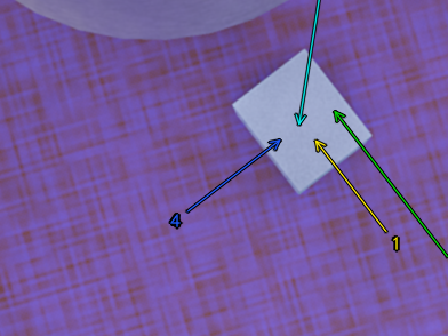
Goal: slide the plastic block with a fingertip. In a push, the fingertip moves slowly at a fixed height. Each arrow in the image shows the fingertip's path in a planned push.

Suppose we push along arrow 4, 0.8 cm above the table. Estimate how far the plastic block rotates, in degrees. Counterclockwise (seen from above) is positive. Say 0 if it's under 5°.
0
